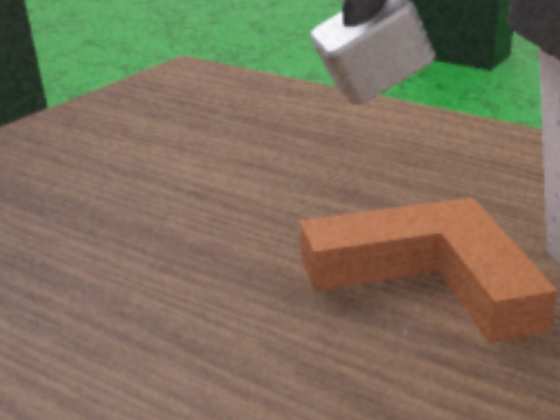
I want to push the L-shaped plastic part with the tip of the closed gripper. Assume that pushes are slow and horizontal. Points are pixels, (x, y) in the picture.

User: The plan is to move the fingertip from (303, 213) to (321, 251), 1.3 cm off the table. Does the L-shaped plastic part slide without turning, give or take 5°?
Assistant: No.

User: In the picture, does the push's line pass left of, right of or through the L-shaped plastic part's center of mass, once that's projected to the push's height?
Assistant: Left of it

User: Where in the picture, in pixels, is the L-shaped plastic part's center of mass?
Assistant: (432, 256)

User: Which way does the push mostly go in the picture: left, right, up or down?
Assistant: down
